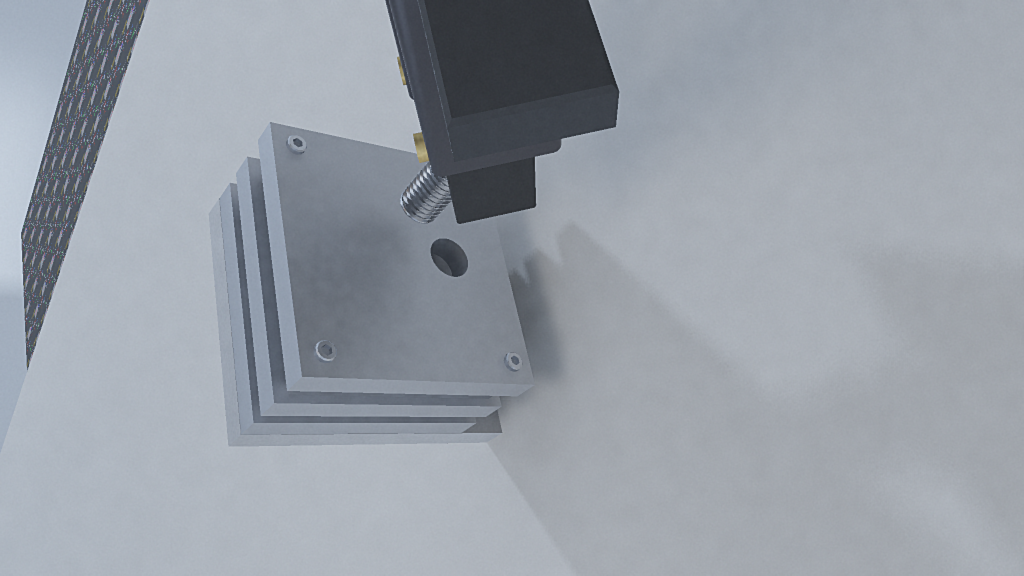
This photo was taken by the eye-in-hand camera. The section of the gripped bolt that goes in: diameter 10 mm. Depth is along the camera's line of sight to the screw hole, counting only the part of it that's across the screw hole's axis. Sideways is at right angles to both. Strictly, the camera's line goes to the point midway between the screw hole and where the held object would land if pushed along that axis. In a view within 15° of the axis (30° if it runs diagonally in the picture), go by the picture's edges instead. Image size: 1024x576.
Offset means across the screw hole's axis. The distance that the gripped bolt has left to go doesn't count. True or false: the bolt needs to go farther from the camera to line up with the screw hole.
True
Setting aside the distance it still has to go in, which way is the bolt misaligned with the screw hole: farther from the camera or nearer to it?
Nearer
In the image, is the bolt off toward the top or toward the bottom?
Top
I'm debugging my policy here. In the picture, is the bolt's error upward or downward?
Upward
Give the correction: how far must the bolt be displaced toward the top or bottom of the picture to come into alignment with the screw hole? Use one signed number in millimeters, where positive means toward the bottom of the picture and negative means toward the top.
+14 mm
